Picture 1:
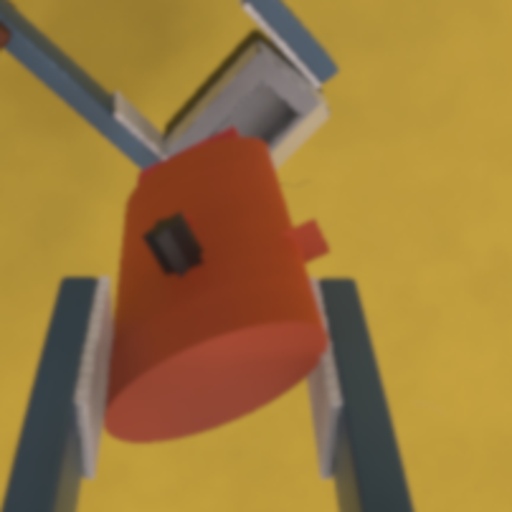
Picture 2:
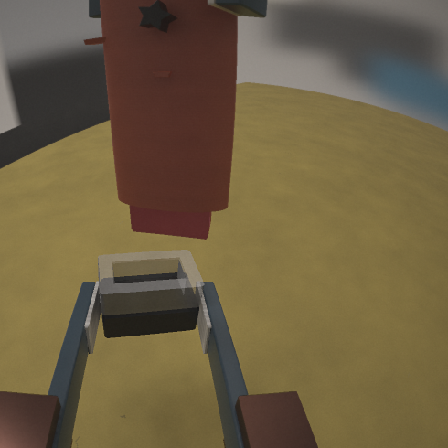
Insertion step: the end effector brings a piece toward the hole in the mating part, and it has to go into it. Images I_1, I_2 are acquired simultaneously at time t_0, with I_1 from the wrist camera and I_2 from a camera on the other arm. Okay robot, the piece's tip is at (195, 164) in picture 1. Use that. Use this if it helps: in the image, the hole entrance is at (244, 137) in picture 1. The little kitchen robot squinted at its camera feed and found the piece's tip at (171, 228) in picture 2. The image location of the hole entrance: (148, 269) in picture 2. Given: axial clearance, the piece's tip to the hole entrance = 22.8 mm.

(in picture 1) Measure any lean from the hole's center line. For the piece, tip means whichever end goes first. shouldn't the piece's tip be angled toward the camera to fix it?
yes
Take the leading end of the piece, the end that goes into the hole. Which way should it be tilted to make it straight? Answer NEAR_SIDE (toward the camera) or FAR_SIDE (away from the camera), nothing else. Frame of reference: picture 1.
NEAR_SIDE
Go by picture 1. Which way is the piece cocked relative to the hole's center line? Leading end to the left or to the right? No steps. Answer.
left
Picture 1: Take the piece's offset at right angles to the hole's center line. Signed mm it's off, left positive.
11 mm
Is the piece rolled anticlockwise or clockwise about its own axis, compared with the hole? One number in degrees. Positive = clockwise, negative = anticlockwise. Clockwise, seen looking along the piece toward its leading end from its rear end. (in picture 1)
+23
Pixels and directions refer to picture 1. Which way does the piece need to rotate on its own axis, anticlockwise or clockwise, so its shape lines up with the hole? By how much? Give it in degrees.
23° anticlockwise
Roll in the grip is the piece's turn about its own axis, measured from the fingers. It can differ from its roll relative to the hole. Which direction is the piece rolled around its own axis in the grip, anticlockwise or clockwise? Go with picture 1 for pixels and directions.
anticlockwise
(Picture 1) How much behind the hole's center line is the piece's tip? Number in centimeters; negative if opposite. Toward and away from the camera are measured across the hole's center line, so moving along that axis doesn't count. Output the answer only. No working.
-0.3
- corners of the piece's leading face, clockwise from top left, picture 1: (140, 170), (232, 126), (249, 159), (159, 202)
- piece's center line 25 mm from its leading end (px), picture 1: (199, 213)
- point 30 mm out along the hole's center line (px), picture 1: (249, 192)
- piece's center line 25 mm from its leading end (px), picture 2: (171, 144)
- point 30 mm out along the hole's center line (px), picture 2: (151, 191)
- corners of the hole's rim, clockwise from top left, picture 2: (112, 262), (179, 258), (186, 277), (114, 282)
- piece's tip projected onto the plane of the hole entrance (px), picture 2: (167, 287)
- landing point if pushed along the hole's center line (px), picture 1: (196, 125)
